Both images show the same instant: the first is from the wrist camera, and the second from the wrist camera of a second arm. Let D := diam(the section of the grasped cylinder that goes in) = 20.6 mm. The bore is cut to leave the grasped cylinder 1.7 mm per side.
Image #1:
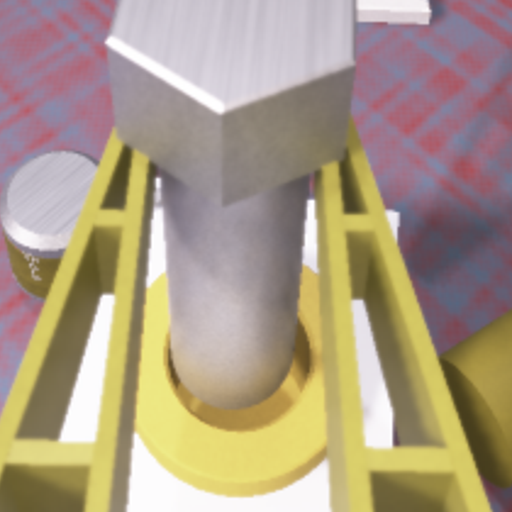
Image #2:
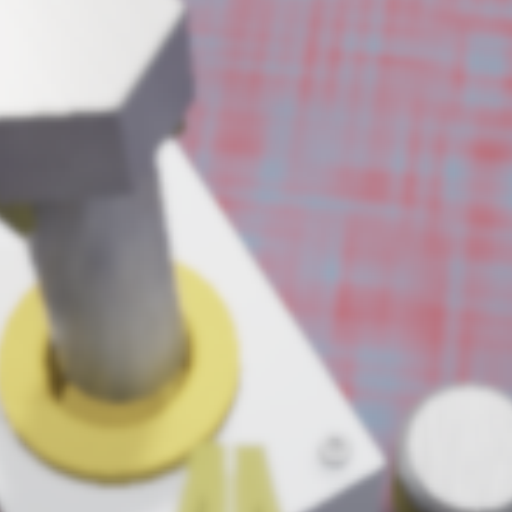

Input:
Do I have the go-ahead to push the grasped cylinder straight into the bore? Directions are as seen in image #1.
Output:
Yes. It's lined up and straight, so push it straight in.
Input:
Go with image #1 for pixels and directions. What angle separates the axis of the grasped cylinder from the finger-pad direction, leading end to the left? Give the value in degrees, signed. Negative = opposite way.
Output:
-0.1
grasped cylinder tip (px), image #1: [232, 343]
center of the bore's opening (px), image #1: [239, 350]
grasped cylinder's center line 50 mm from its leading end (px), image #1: [235, 165]
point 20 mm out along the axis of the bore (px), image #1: [241, 286]
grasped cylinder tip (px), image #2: [122, 343]
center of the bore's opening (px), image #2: [117, 354]
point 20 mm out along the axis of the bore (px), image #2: [105, 296]
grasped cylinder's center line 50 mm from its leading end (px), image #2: [83, 170]
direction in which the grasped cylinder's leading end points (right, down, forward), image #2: [0.04, 0.59, 0.81]
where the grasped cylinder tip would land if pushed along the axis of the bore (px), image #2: [123, 350]
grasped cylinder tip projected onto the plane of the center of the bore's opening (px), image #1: [232, 350]
